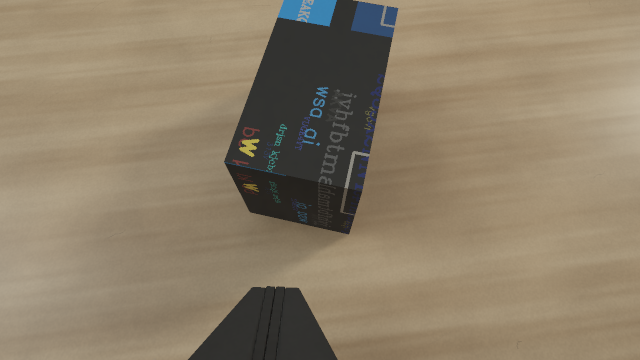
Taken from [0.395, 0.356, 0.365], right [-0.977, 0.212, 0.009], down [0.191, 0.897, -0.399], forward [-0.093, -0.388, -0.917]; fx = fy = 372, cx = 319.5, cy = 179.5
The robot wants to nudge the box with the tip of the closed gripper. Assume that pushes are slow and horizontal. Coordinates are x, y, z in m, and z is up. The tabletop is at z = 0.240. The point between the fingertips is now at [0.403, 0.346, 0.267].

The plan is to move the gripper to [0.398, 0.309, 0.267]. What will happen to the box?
It slides, and turns clockwise by about 5° (seen from above).

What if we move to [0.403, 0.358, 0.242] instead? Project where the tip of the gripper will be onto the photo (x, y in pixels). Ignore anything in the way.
[292, 357]

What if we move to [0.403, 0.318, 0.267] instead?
[260, 205]
